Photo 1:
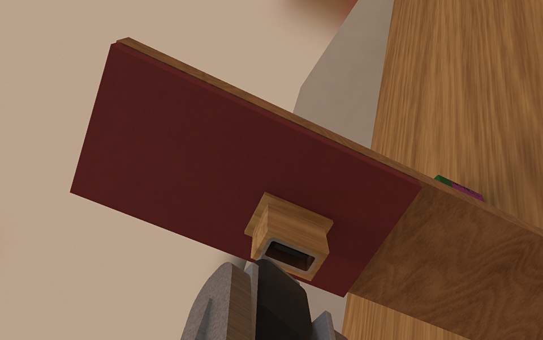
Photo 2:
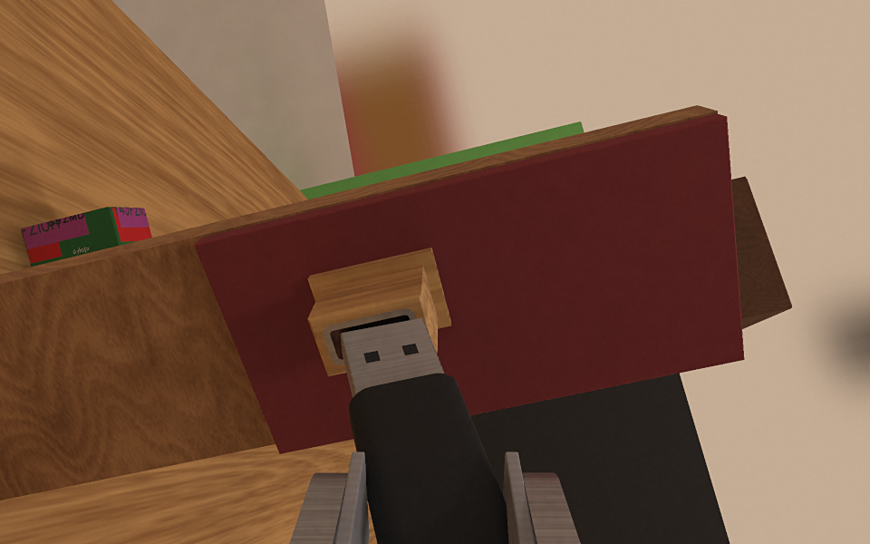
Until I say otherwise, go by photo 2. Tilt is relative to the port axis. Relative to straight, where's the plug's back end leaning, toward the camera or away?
It's leaning away from the camera.

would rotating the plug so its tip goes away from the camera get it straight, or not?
yes

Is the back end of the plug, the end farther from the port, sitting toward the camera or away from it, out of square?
Away from it

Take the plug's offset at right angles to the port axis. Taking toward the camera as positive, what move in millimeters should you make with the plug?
-4 mm

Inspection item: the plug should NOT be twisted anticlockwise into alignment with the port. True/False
False

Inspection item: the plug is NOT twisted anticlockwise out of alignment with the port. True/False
True

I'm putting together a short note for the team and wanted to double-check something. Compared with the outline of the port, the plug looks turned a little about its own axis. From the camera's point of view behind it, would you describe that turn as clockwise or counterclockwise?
Clockwise

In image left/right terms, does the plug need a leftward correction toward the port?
Yes

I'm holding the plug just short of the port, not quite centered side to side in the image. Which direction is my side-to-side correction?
Leftward.

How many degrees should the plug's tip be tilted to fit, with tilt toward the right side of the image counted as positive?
20°
